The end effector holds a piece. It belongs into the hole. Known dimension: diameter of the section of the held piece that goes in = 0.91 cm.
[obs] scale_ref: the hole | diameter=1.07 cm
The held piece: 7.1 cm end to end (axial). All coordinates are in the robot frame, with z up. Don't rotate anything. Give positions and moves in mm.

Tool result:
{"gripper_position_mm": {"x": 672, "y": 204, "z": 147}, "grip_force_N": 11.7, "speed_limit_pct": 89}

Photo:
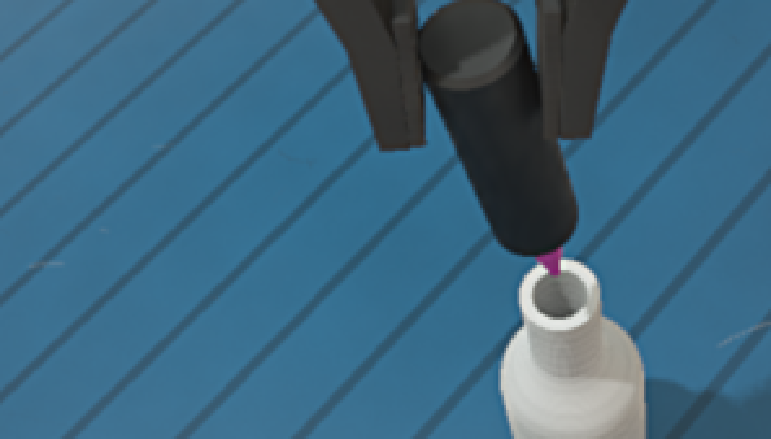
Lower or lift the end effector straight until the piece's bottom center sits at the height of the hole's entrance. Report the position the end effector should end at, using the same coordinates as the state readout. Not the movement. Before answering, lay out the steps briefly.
Now at {"x": 672, "y": 204, "z": 147}
Move by {"x": 0, "y": 0, "z": -17}
x: 672 + 0 = 672
y: 204 + 0 = 204
z: 147 - 17 = 130
Answer: {"x": 672, "y": 204, "z": 130}
